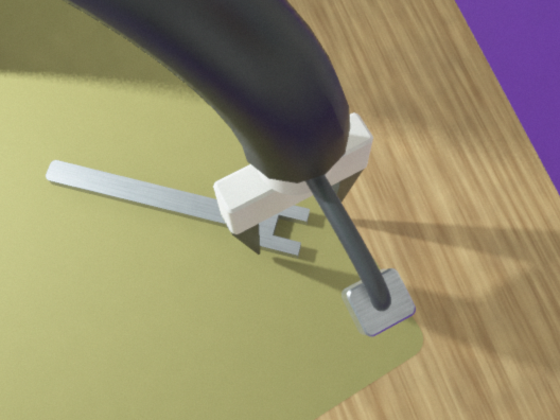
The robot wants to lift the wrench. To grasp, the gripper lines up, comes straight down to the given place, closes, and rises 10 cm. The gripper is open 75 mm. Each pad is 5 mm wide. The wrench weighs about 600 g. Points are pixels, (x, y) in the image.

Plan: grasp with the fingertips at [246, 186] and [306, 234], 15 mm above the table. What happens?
The fingers miss it, and close on air.
